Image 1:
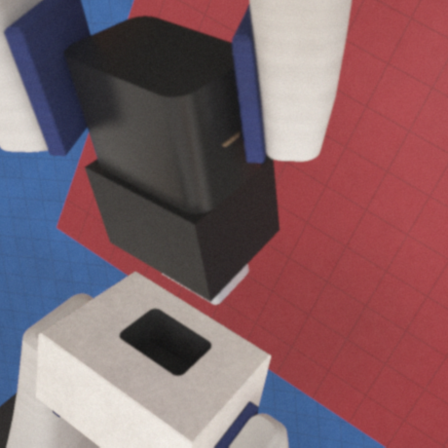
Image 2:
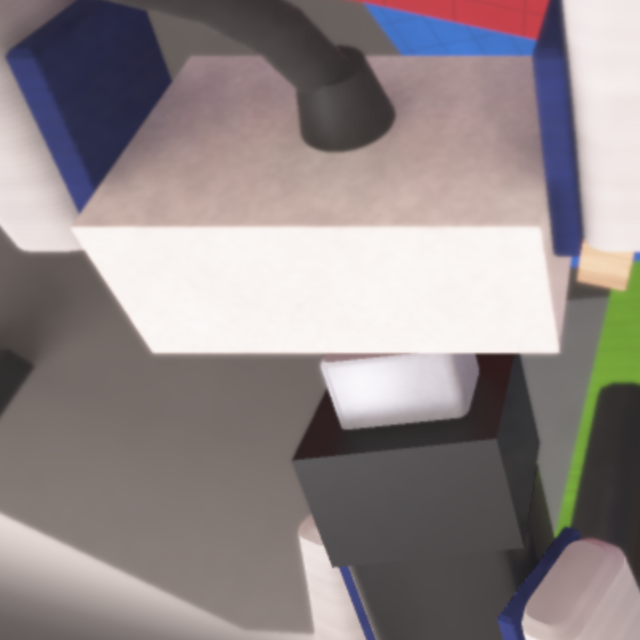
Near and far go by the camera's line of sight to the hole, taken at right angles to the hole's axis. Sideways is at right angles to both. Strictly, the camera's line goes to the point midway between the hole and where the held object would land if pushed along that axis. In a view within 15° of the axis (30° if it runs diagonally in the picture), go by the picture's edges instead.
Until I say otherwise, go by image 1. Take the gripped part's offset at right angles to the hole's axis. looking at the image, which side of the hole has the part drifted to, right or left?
right
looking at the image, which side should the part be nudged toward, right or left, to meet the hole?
left
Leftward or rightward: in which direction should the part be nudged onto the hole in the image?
Leftward
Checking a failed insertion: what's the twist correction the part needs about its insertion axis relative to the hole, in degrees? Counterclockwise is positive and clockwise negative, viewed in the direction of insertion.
3°
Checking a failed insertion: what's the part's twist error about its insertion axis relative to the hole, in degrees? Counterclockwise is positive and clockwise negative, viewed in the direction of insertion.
-3°
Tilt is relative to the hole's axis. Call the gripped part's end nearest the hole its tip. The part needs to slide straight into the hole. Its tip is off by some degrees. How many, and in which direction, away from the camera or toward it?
10 degrees, away from the camera.
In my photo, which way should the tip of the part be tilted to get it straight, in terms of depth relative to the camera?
Toward the camera
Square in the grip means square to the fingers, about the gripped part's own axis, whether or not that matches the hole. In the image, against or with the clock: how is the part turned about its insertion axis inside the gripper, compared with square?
with the clock
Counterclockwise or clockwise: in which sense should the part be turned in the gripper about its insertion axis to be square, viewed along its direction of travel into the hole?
Counterclockwise
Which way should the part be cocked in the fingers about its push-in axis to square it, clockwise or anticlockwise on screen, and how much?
anticlockwise, 29°
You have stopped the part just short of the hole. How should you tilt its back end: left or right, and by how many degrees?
Right, 14°
